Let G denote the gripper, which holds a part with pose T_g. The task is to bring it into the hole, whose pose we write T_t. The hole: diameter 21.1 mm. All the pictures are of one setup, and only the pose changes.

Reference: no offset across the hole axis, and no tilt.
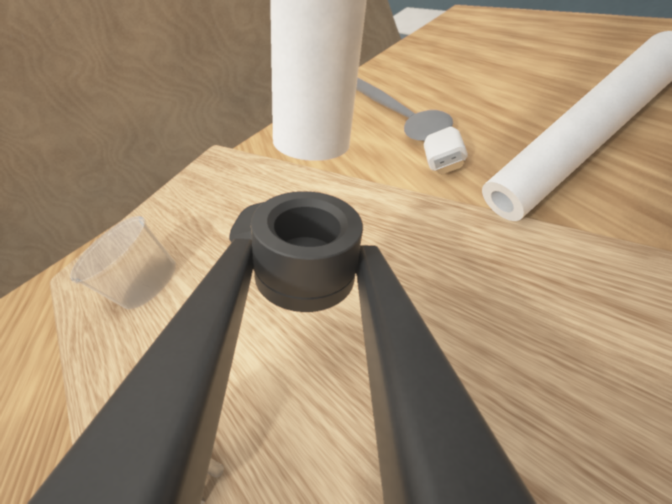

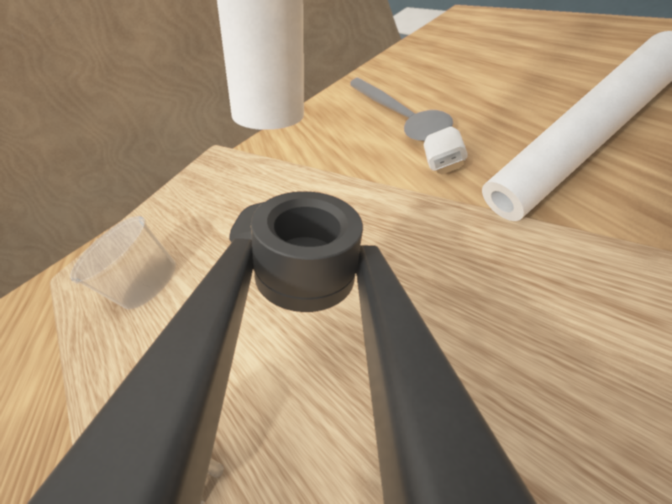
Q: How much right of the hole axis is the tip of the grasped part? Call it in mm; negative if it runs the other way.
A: -12.0

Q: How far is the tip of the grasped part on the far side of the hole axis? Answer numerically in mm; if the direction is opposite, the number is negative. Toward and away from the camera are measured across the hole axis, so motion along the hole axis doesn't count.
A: +13.4

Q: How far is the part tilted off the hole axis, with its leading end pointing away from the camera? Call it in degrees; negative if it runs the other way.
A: -1
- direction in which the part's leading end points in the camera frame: [-0.03, 0.76, 0.65]
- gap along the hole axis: 27.8 mm

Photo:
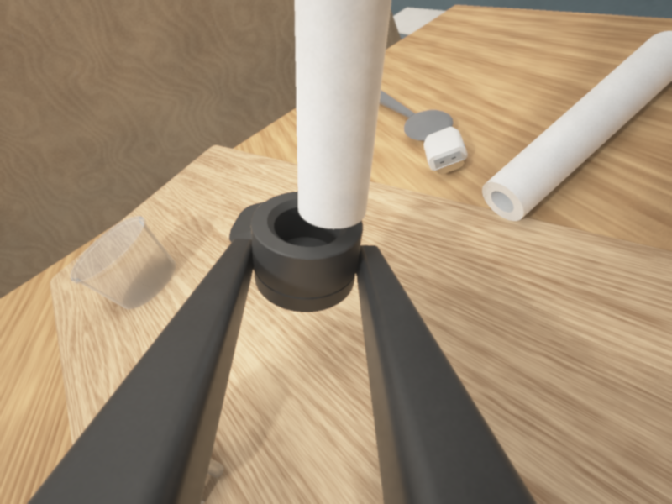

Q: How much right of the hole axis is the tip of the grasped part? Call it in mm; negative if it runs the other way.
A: +7.3

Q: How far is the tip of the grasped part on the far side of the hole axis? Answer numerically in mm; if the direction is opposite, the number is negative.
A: -0.9

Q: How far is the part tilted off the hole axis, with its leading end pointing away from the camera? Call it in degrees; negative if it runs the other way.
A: 0
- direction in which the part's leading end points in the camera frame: [-0.04, 0.76, 0.65]
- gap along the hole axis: 6.2 mm

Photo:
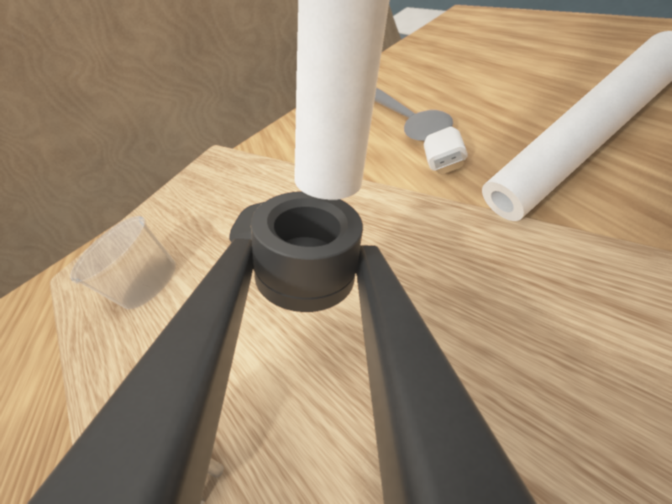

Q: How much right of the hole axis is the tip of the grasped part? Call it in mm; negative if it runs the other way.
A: +5.5

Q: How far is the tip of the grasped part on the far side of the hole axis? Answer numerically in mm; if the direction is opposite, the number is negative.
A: +6.0

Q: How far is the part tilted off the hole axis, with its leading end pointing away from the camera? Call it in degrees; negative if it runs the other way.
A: 0
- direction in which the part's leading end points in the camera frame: [-0.08, 0.75, 0.65]
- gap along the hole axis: 11.3 mm

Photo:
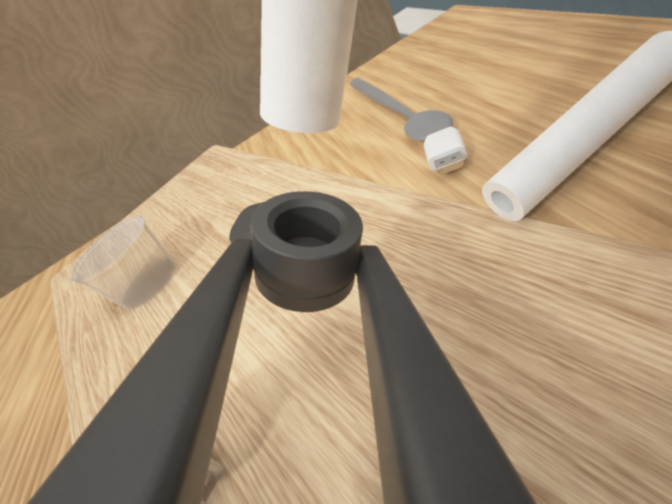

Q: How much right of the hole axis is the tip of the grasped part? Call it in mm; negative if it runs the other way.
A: -3.2

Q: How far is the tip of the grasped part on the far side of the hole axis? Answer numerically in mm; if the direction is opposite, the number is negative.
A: +0.5

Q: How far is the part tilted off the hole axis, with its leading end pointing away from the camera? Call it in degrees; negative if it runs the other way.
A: -1
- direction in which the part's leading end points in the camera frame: [-0.12, 0.76, 0.63]
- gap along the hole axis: 33.1 mm

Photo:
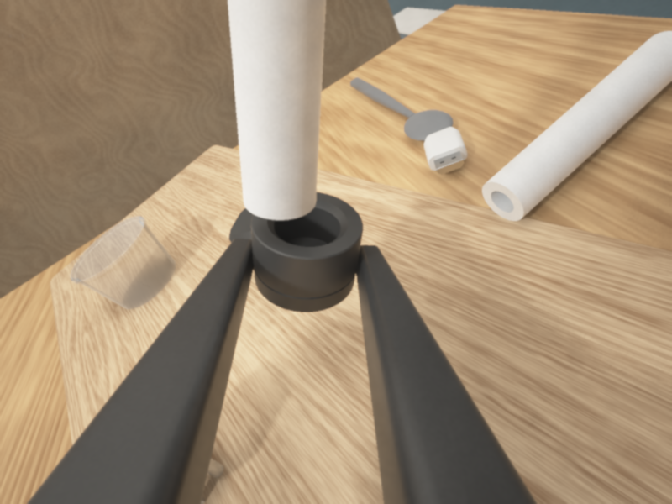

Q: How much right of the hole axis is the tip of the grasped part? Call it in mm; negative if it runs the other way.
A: -8.3

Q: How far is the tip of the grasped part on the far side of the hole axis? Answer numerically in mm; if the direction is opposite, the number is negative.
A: -4.0

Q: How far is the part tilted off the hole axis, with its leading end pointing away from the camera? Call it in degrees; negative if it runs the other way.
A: -3
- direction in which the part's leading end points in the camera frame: [-0.06, 0.79, 0.61]
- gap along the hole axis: 10.0 mm

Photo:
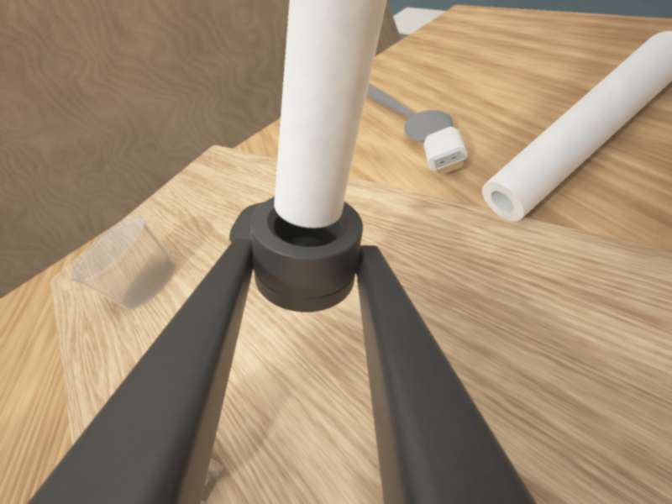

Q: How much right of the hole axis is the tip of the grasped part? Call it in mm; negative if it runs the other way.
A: 0.0

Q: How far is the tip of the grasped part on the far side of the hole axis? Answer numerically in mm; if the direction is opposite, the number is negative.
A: +0.2

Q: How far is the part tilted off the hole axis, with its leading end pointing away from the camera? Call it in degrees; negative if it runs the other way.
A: 0
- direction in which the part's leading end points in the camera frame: [-0.15, 0.75, 0.65]
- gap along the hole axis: 5.3 mm

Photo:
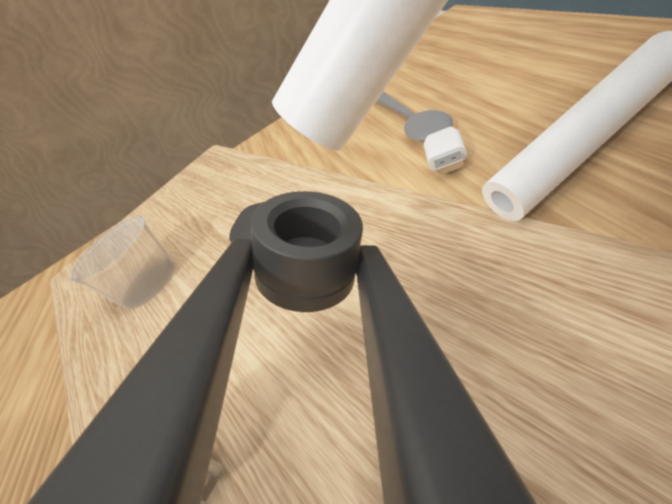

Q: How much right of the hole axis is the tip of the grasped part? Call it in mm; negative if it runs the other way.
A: -0.9

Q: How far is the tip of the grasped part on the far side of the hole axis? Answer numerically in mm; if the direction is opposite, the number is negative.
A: -5.0

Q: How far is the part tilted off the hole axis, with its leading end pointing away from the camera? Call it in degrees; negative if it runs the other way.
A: -7
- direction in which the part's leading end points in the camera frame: [-0.56, 0.69, 0.45]
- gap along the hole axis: 33.4 mm
